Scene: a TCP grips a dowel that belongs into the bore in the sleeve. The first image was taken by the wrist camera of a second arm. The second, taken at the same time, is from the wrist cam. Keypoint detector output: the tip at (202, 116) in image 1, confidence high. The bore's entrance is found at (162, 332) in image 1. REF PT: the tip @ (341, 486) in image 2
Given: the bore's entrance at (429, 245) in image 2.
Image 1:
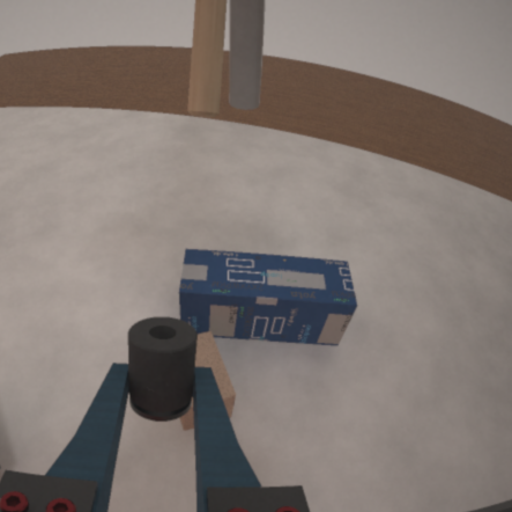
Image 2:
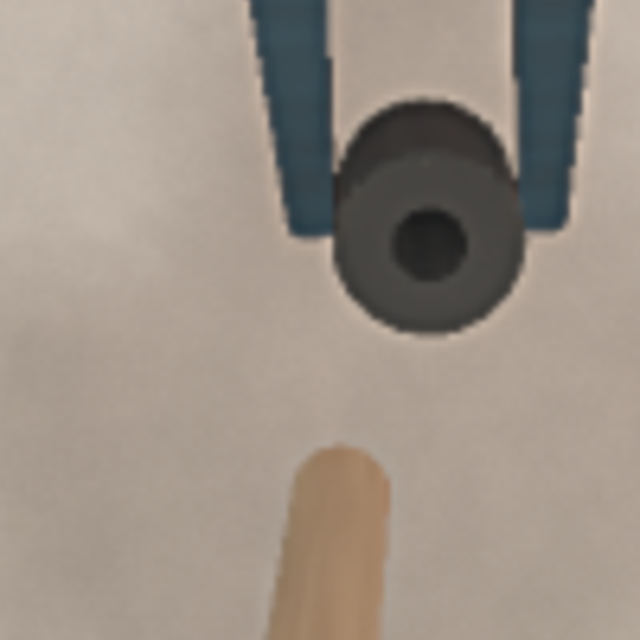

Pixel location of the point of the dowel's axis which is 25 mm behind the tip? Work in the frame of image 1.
(210, 8)

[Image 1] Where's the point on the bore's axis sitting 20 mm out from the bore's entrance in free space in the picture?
(165, 257)

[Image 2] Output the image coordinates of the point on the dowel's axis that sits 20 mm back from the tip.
(326, 615)

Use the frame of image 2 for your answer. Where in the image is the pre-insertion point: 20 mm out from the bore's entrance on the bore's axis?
(434, 312)

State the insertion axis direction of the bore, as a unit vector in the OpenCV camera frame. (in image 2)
[0.03, -0.39, 0.92]

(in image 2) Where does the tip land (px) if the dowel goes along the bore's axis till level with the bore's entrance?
(352, 267)

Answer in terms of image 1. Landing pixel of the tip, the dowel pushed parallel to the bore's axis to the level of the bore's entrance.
(190, 329)

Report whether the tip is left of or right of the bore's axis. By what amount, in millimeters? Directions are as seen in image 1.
right, 7 mm

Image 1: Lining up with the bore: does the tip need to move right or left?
left

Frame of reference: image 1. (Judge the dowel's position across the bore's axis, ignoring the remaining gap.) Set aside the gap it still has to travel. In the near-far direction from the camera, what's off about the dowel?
It's too far from the camera.

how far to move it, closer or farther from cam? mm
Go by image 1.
closer, 2 mm

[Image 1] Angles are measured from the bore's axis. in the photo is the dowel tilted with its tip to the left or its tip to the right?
left
